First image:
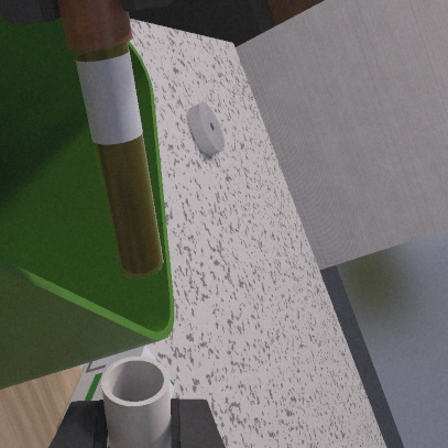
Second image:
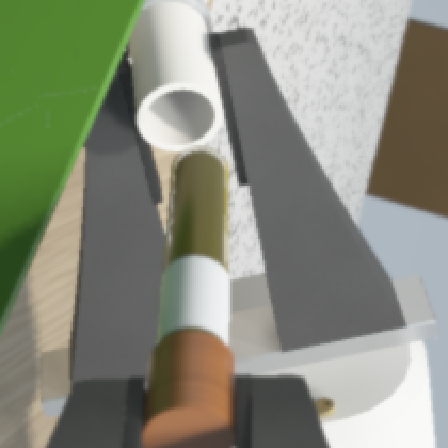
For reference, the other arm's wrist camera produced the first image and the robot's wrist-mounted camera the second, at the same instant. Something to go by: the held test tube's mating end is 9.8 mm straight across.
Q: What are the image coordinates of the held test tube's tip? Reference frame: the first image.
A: (142, 268)
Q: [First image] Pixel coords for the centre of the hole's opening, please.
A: (135, 380)
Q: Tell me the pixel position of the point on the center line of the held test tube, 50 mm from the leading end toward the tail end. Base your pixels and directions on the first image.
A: (96, 23)
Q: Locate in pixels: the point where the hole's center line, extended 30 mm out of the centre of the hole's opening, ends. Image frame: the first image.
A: (127, 278)
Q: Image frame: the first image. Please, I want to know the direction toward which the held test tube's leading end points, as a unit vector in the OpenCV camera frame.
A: [0.13, 0.83, 0.55]
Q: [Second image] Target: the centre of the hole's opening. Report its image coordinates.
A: (180, 117)
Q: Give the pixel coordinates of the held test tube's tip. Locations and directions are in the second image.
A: (200, 166)
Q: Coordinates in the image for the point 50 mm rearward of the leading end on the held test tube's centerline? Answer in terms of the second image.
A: (191, 380)
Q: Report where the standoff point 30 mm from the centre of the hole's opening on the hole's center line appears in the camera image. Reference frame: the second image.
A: (197, 225)
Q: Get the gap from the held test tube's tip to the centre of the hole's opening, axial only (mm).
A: 25.9 mm
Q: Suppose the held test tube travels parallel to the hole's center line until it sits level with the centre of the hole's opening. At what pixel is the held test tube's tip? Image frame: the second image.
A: (185, 76)
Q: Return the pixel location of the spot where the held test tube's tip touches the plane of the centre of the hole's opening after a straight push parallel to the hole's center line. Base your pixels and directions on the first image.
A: (147, 353)
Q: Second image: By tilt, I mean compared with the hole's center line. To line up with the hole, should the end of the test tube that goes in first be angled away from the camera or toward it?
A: toward
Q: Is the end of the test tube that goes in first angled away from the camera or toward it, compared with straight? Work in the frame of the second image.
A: away
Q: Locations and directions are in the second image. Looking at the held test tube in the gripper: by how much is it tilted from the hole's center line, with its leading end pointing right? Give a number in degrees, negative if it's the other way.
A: +7
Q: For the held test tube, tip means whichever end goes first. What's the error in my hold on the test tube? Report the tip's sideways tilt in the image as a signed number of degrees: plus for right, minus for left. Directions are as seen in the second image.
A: 7°
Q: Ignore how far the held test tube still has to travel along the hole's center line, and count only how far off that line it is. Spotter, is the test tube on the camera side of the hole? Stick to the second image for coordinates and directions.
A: Yes
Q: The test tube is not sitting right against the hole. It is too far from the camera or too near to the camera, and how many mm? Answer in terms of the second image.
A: Too near to the camera, by 9.2 mm.
